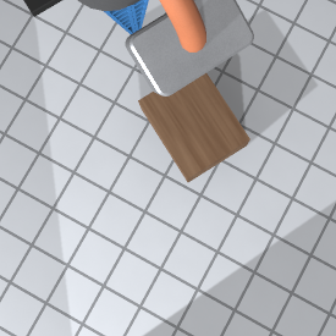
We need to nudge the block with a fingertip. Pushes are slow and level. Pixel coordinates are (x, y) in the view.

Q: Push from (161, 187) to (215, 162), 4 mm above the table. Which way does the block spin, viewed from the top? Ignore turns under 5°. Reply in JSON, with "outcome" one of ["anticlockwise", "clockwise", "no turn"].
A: {"outcome": "anticlockwise"}
